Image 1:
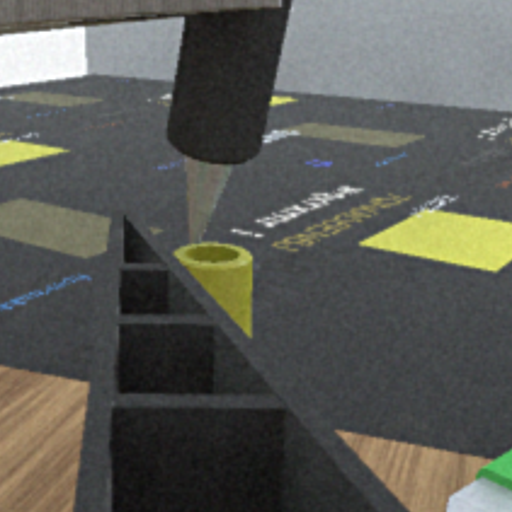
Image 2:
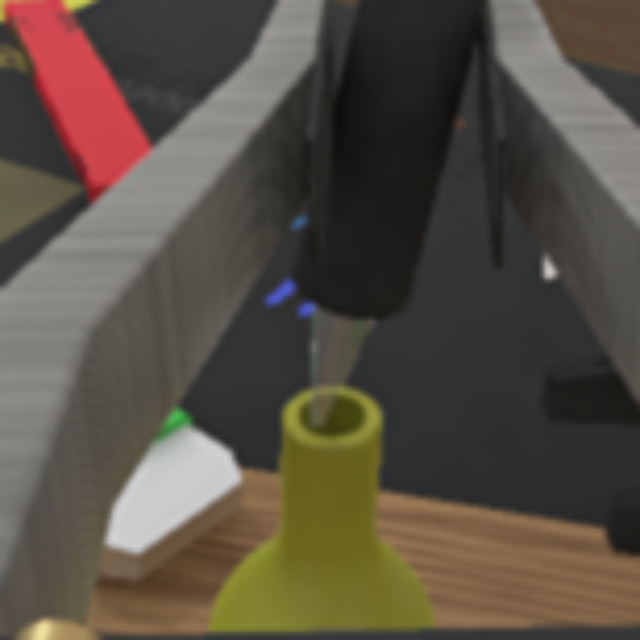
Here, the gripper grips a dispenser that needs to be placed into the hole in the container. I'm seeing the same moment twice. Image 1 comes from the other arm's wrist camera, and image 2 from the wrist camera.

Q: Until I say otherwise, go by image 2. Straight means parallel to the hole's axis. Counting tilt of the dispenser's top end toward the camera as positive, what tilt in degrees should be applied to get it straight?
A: 11°

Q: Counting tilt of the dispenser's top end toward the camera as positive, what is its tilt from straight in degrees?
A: -11°

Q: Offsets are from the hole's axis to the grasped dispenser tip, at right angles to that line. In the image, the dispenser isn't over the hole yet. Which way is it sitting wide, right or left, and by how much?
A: Left, 1.9 mm

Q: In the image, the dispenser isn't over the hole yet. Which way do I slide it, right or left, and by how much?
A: Right, 1.9 mm

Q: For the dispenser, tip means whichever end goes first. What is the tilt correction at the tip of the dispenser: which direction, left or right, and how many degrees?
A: Right, 11°
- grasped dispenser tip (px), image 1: [194, 242]
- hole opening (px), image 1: [212, 253]
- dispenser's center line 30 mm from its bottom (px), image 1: [229, 54]
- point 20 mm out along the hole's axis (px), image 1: [213, 121]
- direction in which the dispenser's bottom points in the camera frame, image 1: [-0.14, 0.91, 0.40]
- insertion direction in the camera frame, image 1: [0.01, 0.98, 0.18]
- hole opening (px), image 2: [332, 415]
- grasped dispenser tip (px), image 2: [316, 423]
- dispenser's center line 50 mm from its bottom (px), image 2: [420, 12]
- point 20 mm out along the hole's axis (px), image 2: [339, 270]
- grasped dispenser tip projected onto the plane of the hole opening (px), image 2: [315, 430]
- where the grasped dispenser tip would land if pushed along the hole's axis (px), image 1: [194, 249]
